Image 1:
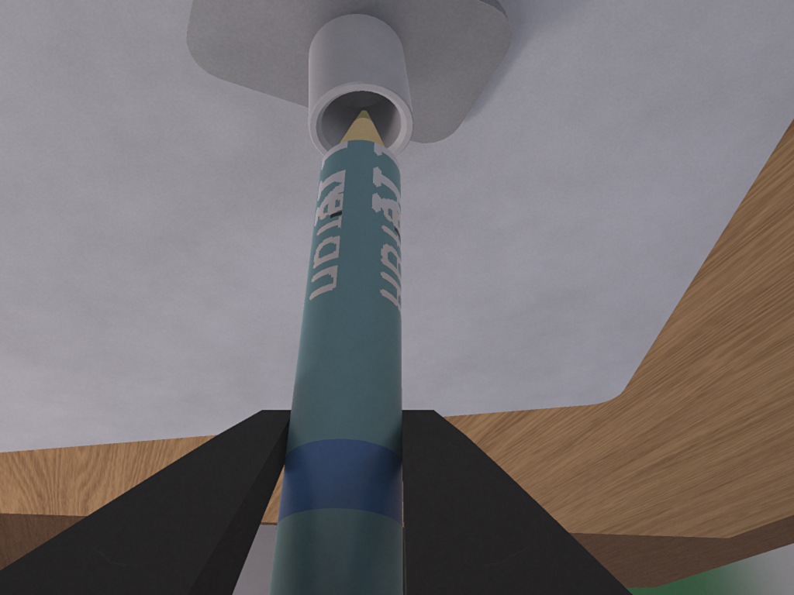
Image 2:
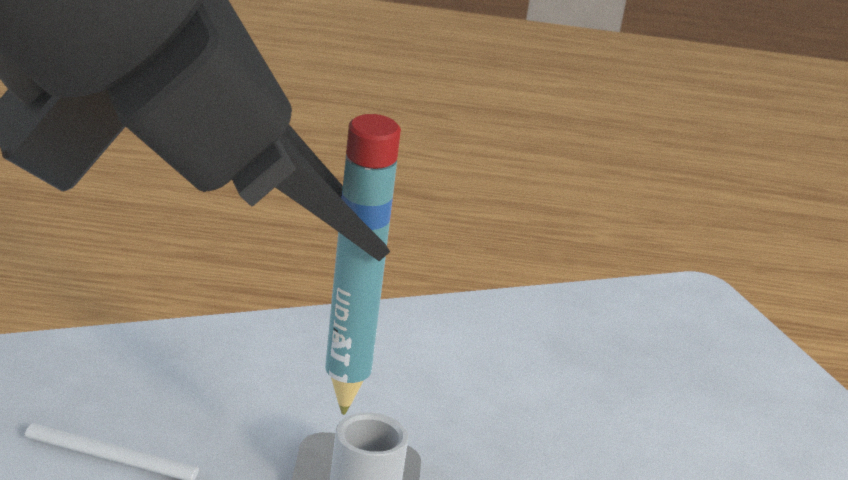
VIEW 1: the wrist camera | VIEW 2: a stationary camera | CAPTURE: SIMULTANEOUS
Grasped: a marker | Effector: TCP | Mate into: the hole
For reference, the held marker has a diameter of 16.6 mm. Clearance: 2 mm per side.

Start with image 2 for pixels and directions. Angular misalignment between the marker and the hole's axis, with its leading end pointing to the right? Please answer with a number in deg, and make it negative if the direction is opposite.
0
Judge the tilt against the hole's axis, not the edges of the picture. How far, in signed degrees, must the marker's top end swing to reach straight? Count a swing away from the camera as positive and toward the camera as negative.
+5°
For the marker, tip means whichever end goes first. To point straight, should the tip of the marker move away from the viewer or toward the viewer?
toward
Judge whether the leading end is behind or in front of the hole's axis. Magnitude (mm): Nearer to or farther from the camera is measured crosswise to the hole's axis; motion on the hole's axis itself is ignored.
4.2 mm in front
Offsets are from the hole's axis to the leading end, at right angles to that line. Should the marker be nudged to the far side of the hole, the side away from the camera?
Yes
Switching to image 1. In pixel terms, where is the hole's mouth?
(361, 128)
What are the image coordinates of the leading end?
(364, 113)
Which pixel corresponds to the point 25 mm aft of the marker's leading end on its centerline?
(359, 186)
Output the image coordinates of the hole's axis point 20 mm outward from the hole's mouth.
(365, 183)
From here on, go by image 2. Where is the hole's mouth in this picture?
(372, 432)
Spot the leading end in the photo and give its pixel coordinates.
(343, 413)
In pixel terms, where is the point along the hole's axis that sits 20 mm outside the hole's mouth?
(378, 387)
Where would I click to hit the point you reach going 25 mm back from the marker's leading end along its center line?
(349, 358)
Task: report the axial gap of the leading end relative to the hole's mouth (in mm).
9.9
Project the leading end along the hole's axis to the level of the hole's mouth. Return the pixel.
(340, 435)
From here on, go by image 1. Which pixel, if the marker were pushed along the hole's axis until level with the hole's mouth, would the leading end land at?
(362, 87)
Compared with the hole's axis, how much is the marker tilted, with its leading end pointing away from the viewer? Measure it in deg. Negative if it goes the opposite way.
+3
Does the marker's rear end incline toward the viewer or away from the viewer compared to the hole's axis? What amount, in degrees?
3° toward
